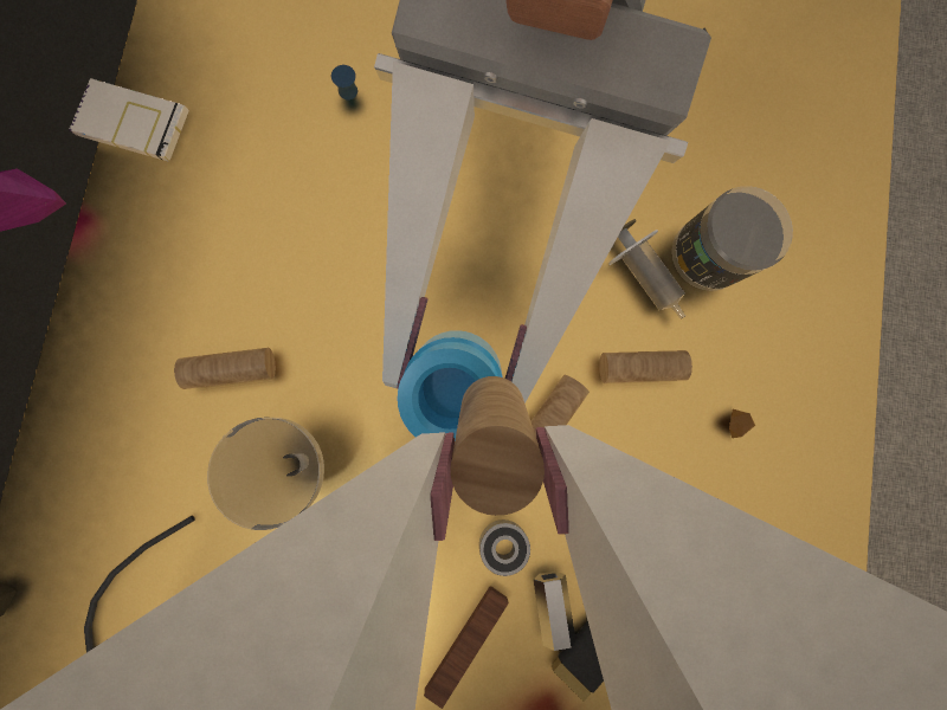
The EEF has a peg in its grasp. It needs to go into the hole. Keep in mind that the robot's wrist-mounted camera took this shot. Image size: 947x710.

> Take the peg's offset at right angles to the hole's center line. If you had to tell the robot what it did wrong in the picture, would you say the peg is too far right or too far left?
I'd say it's too far right.
